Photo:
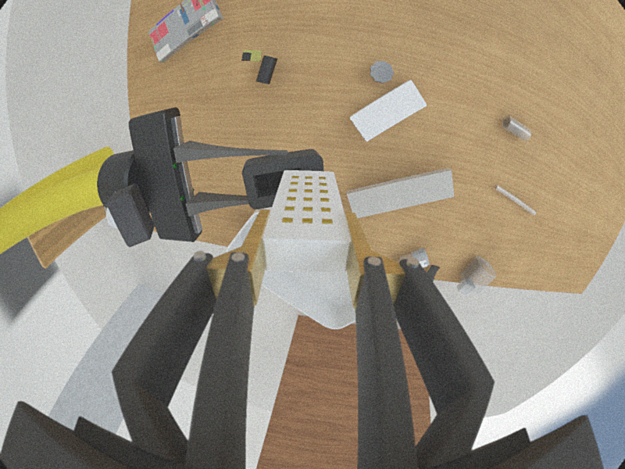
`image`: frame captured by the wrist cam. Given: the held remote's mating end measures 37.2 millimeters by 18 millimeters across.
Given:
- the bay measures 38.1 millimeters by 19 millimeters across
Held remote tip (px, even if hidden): [308, 181]
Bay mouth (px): [278, 182]
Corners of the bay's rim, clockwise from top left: [252, 175], [301, 167], [303, 190], [257, 197]
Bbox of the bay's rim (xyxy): [252, 167, 303, 197]
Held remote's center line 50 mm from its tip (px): [307, 211]
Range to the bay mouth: 19.0 cm
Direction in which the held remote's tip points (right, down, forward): [0.00, -0.55, 0.84]
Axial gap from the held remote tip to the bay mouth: 5.9 mm
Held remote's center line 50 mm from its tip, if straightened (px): [321, 210]
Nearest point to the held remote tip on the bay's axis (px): [279, 185]
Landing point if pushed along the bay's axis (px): [307, 179]
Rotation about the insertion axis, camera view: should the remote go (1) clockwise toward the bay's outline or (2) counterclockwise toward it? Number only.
2
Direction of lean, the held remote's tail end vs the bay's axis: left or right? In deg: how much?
Left, 9°
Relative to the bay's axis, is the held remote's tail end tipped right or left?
Left
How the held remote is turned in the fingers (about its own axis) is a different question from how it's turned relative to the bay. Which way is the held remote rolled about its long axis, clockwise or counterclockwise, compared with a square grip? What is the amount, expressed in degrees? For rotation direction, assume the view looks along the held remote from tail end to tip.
0°
